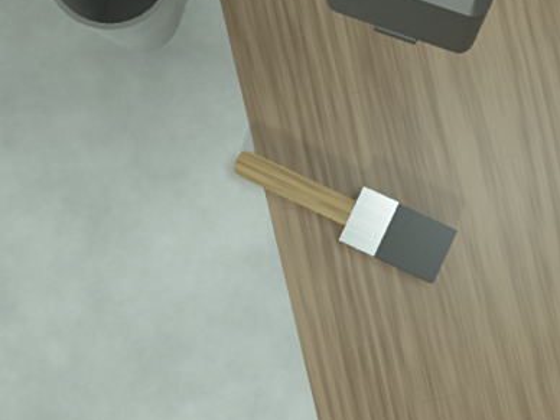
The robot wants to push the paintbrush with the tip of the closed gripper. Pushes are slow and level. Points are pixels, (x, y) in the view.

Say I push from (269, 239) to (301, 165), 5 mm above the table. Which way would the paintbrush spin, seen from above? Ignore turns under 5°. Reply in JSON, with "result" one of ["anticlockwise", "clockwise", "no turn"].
{"result": "clockwise"}
